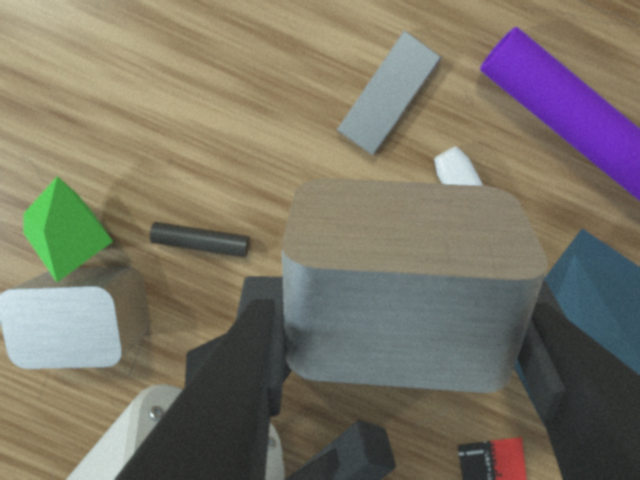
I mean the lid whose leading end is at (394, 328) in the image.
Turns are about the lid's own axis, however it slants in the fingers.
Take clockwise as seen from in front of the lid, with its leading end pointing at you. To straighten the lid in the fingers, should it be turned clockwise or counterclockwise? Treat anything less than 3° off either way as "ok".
clockwise
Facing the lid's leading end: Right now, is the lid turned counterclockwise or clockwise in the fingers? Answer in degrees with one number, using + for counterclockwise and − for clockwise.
4
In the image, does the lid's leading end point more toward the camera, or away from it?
away
